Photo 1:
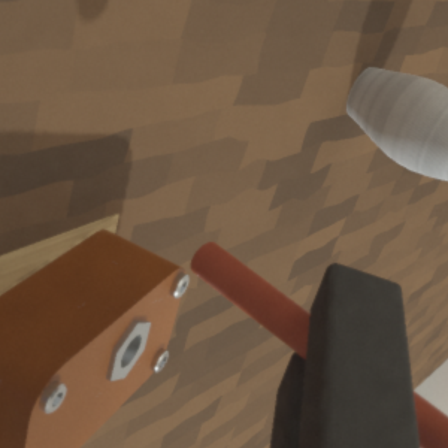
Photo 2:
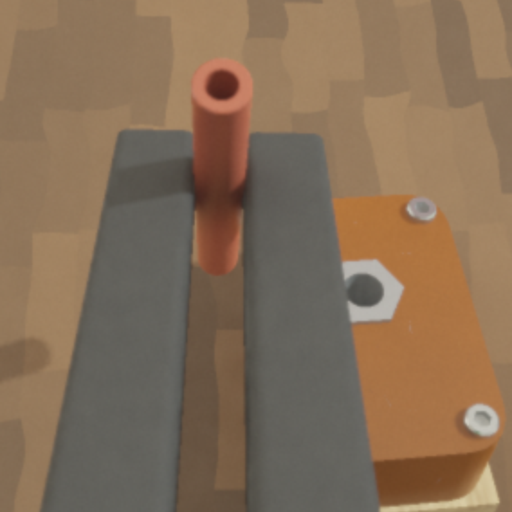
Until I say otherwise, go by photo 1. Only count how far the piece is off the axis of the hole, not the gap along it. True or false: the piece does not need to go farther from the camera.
False
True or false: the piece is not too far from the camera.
True
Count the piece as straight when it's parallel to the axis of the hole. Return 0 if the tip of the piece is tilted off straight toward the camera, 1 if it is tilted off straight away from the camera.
1
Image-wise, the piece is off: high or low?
High
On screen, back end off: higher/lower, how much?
Lower, 10°
